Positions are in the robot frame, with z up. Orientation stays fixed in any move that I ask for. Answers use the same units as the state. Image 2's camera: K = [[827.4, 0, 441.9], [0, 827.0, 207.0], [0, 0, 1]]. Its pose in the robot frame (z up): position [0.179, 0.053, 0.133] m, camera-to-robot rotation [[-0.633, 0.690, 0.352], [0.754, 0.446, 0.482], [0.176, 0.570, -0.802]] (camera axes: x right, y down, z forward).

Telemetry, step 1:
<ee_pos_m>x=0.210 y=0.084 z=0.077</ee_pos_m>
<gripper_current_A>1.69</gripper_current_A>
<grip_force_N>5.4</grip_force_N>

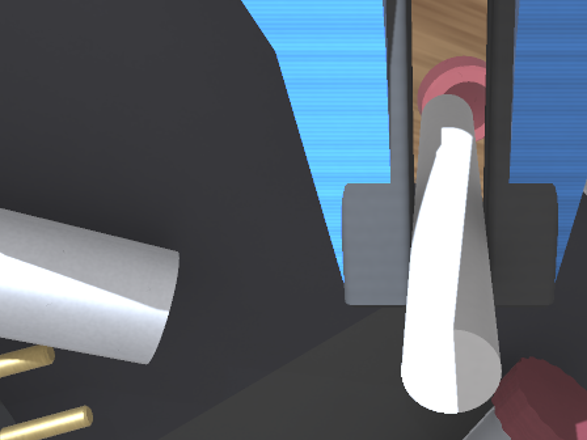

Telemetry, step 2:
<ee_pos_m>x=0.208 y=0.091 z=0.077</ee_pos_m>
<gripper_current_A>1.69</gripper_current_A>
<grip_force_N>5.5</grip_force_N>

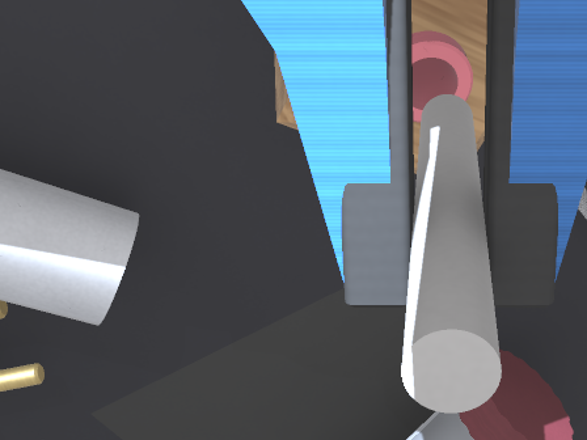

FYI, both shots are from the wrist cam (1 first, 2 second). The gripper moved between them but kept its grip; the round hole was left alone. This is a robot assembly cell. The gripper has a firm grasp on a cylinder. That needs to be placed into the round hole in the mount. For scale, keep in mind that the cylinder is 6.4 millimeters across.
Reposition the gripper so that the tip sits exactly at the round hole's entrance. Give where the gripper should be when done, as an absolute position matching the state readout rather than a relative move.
x=0.208 y=0.090 z=0.067
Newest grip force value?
5.5 N
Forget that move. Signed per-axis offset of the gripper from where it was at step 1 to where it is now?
x=-0.002 y=0.007 z=0.000
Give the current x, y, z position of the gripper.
x=0.208 y=0.091 z=0.077
